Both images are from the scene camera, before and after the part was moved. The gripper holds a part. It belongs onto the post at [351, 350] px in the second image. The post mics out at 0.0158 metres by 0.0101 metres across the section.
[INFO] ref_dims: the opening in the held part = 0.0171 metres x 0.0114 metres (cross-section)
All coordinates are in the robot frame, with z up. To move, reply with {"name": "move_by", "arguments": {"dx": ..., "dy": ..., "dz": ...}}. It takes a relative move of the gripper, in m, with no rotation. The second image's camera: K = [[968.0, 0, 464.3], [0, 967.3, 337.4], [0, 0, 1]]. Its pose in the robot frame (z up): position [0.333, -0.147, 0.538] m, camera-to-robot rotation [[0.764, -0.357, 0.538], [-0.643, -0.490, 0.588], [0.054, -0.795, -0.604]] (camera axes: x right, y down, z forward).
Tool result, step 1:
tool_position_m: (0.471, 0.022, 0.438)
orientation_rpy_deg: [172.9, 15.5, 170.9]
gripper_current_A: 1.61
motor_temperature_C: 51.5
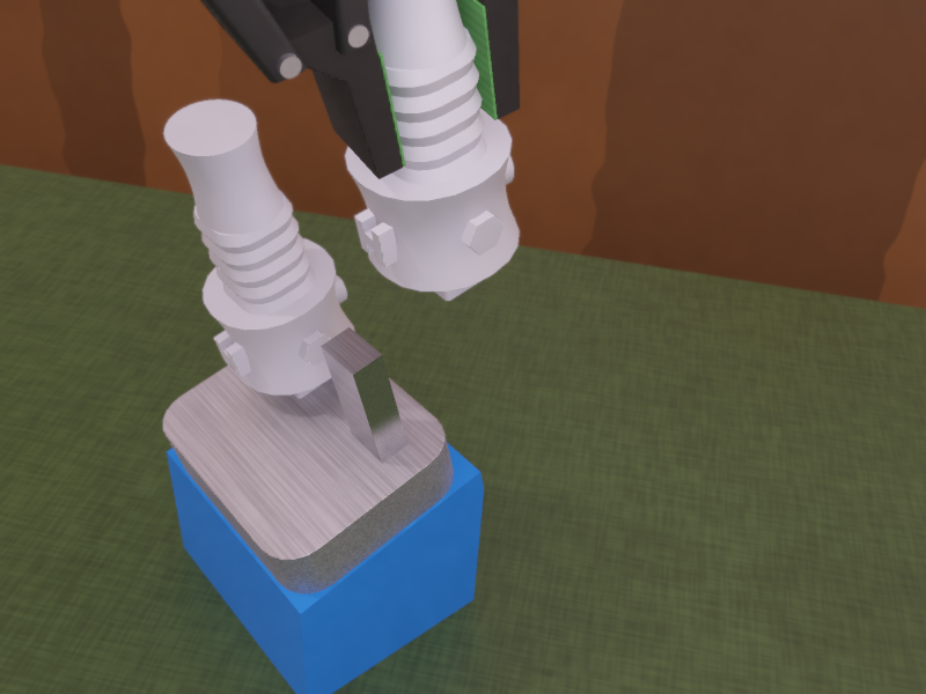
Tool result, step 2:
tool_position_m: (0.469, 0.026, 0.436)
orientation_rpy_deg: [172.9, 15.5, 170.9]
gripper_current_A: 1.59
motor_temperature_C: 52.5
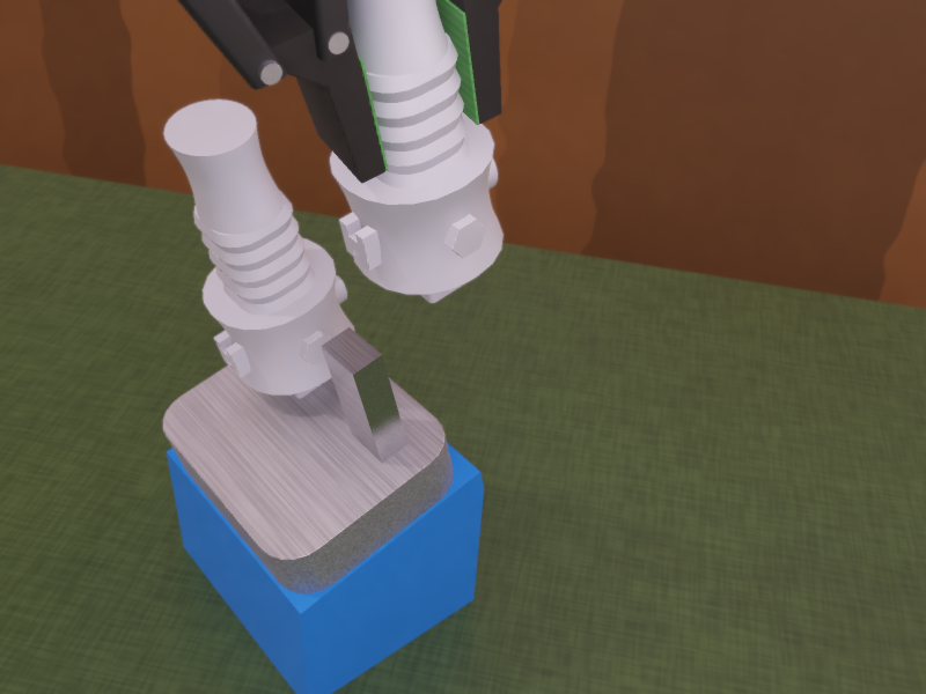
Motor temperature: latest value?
52.5 C
